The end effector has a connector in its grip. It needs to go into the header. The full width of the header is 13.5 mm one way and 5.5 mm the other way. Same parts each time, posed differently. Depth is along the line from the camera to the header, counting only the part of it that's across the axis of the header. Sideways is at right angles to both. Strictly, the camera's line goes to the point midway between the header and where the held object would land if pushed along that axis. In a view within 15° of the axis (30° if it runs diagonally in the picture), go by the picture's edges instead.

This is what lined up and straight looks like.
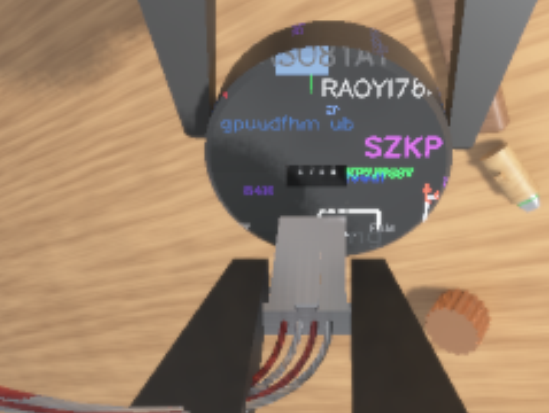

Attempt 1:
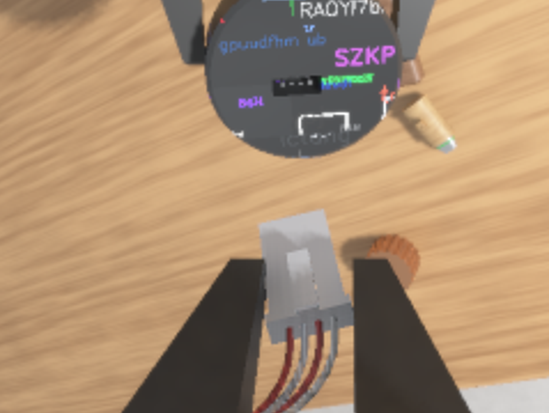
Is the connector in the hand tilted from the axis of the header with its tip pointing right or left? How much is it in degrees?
0°
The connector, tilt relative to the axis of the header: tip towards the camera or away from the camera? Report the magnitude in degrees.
2° towards
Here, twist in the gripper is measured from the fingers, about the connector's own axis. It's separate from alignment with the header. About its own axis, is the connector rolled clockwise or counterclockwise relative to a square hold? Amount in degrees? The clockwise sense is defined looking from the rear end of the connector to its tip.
9° counterclockwise
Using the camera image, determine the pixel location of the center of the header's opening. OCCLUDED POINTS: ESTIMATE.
(297, 86)
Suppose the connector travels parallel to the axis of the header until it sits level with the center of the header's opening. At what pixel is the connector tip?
(269, 89)

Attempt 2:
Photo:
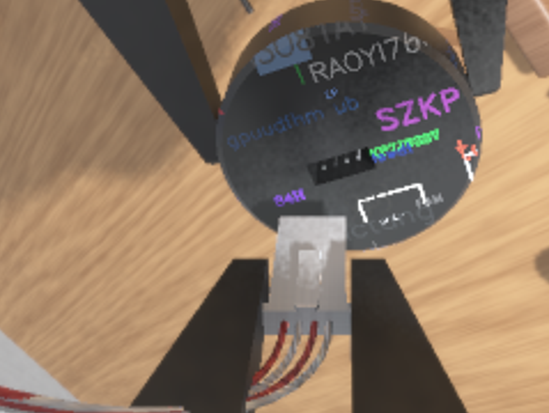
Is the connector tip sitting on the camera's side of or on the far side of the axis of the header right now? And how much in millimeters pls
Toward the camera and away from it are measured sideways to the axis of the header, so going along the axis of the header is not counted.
7.4 mm to the far side
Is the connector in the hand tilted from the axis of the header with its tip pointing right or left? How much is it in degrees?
0°
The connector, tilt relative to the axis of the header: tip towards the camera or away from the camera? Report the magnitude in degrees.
0°
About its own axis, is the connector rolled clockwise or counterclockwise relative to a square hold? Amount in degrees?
0°
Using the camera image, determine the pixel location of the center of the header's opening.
(341, 166)
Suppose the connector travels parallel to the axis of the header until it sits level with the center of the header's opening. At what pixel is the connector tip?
(315, 195)

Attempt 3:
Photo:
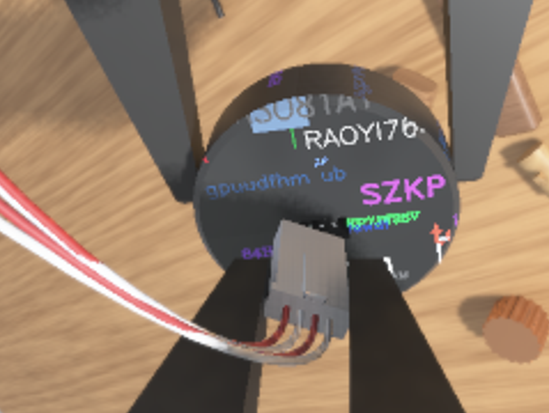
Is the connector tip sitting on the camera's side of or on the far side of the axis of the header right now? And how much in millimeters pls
1.1 mm to the camera's side
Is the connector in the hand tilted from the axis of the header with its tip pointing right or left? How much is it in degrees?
2° left
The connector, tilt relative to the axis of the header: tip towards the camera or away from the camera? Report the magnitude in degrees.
10° away
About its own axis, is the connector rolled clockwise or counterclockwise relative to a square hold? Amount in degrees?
21° clockwise
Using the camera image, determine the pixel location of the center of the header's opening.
(316, 231)
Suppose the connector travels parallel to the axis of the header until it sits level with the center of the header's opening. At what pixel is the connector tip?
(309, 226)

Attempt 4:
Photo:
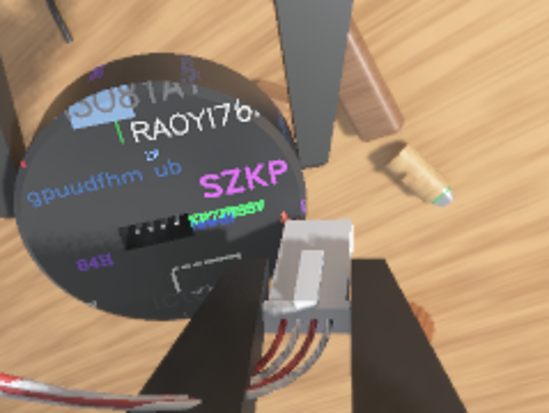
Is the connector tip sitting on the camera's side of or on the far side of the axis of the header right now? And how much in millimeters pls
1.8 mm to the far side
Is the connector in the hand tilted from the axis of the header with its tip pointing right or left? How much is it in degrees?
13° right
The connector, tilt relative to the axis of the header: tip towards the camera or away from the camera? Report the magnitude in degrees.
0°
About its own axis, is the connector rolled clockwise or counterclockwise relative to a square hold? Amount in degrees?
3° counterclockwise
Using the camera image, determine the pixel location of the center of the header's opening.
(156, 232)
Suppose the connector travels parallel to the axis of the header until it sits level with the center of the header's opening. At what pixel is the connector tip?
(317, 222)

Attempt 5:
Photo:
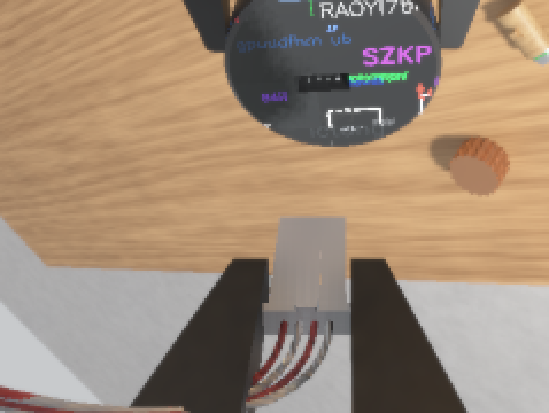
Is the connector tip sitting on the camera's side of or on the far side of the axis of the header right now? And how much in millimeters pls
4.4 mm to the camera's side
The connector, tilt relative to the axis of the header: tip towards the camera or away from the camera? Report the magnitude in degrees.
14° away
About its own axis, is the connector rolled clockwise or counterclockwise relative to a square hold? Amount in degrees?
0°
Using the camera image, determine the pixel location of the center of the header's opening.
(323, 83)
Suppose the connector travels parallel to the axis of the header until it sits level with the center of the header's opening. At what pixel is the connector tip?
(322, 69)

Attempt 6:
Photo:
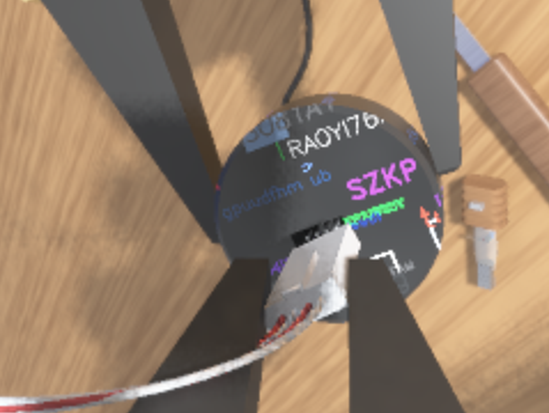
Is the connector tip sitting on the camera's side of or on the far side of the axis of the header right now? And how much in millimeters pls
8.0 mm to the camera's side
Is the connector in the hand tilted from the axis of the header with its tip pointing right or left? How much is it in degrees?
0°
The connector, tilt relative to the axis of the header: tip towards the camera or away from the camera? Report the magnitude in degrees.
0°
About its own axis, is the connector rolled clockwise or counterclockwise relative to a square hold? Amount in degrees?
29° counterclockwise
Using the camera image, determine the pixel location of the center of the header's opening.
(320, 235)
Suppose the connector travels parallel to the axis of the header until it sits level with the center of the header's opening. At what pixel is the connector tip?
(340, 208)
